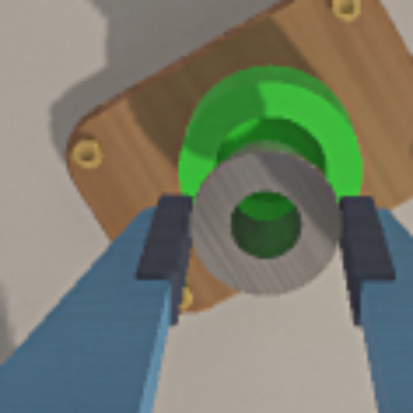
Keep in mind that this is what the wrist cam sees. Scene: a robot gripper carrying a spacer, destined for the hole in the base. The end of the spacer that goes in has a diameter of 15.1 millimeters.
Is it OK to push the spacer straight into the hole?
Yes. It's lined up and straight, so slide it straight in.
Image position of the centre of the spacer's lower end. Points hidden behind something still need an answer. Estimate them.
(265, 189)
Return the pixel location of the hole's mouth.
(270, 172)
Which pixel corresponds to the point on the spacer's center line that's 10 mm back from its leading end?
(266, 209)
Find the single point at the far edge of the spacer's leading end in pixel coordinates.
(266, 238)
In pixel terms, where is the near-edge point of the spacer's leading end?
(265, 140)
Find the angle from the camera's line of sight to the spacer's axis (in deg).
16
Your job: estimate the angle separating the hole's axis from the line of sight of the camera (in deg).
15
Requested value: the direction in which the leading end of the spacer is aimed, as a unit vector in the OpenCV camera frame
[0.00, -0.20, 0.98]
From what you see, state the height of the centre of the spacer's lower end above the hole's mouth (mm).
11.3
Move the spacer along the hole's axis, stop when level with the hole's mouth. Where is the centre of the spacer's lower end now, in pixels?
(266, 169)
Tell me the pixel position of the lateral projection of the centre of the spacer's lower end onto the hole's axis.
(270, 192)
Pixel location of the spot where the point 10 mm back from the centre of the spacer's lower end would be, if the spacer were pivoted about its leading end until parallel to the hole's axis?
(265, 209)
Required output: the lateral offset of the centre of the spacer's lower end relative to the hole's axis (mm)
0.8
